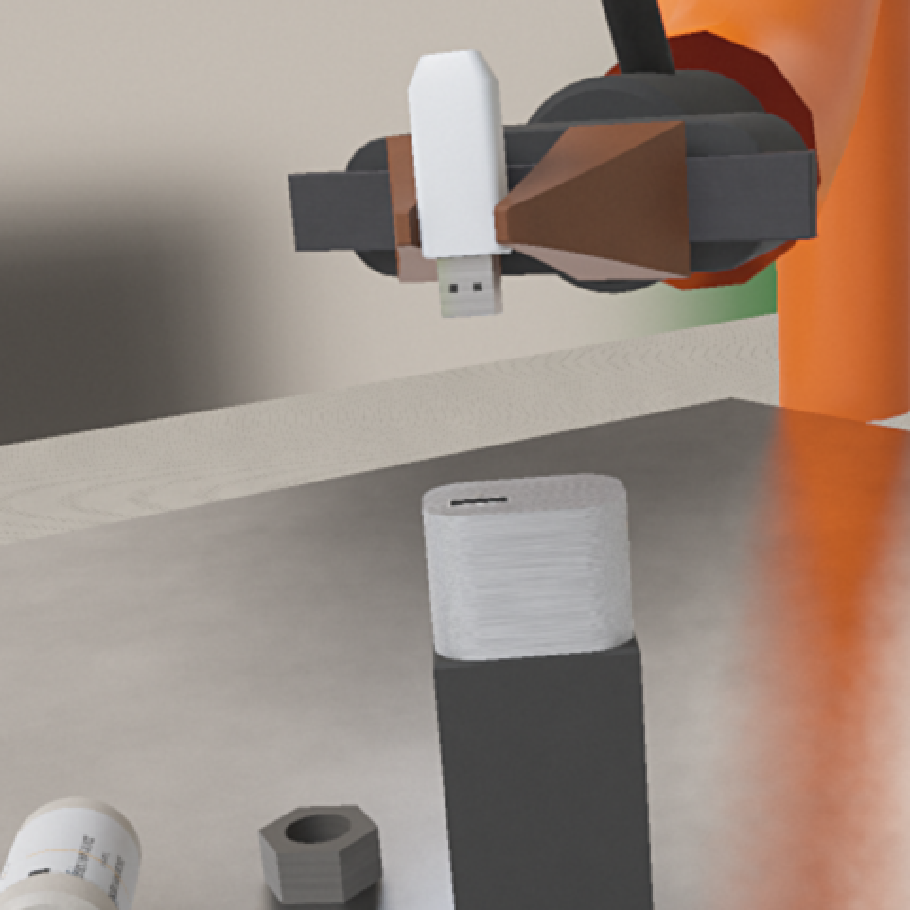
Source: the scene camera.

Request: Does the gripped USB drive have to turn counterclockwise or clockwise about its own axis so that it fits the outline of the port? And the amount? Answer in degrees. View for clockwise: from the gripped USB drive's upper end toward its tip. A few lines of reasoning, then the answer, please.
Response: Across its tip, its midline runs from (445, 317) to (499, 314)
Matched to the port, that would run from (442, 318) to (502, 313)
So it's rolled about 25° clockwise
Final answer: counterclockwise, 25°
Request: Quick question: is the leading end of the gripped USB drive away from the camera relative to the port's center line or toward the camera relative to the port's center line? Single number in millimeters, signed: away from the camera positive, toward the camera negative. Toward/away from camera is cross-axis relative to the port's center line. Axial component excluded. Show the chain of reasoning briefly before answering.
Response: Tip at (472, 315), port at (479, 501)
Gap along the axis ≈ 39.8 mm
Pushed straight in, it lands at (486, 506)
Its miss has a component of 5.8 px toward the camera
Scale that way ≈ 1.17 px/mm
Offset = 5.8 / 1.17 = 5.0 mm
Final answer: -5.0
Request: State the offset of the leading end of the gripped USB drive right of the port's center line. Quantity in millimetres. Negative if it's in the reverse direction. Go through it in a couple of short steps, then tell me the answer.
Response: Tip at (472, 315), port at (479, 501)
Gap along the axis ≈ 39.8 mm
Pushed straight in, it lands at (486, 506)
Its miss has a component of 7.3 px right
Scale that way ≈ 4.76 px/mm
Offset = 7.3 / 4.76 = 1.5 mm
Final answer: 1.5
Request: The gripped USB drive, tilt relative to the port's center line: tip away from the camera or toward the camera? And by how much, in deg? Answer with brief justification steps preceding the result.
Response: If it were straight, the gripped USB drive would be seen about 82° from end-on
It's seen about 87° from end-on
Its upper end leans 87 - 82 = 5° away from the camera, so its tip points toward the camera
Final answer: toward, 5°
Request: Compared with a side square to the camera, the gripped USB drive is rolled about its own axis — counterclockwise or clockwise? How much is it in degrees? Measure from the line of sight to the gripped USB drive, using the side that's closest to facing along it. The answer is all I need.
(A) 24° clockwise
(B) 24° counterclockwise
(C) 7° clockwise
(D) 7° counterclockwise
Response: A
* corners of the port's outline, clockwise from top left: (450, 501), (507, 496), (508, 502), (450, 506)
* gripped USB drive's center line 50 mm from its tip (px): (451, 57)
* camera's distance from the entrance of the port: 35.0 cm
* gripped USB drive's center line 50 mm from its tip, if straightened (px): (452, 55)
